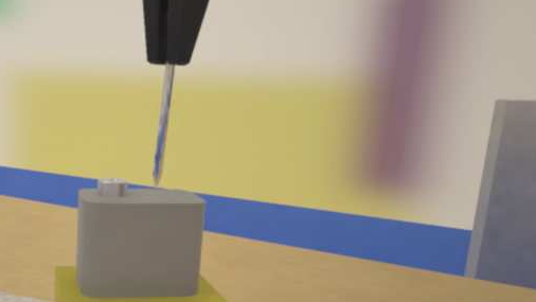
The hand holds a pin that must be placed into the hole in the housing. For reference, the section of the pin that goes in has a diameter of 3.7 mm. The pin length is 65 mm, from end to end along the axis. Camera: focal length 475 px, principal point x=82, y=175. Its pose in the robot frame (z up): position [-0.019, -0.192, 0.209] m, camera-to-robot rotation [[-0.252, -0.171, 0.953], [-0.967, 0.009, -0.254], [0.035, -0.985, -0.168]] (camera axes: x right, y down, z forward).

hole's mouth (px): x=112, y=180
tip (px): x=155, y=188
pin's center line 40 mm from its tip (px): x=167, y=85
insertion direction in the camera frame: [-0.03, 0.99, 0.17]
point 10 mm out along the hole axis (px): x=113, y=157
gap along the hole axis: 0.16 cm
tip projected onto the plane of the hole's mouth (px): x=155, y=192
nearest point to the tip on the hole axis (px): x=112, y=176
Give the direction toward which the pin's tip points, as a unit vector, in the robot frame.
[0.02, 0.05, -1.00]
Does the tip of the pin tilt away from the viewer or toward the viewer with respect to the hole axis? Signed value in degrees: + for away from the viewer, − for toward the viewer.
0
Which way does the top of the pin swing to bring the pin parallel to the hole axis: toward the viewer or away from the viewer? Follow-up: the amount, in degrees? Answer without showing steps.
0°
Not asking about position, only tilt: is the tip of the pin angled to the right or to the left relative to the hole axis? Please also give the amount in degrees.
left, 3°
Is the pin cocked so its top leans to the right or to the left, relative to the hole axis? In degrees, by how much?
right, 3°
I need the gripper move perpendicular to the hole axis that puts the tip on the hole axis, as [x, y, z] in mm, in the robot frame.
[28.0, 8.5, 0.0]
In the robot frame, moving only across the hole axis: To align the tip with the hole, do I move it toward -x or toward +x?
+x
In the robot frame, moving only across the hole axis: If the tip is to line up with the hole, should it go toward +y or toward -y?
+y
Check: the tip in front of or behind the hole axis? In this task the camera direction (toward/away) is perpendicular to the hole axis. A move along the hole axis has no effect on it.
in front
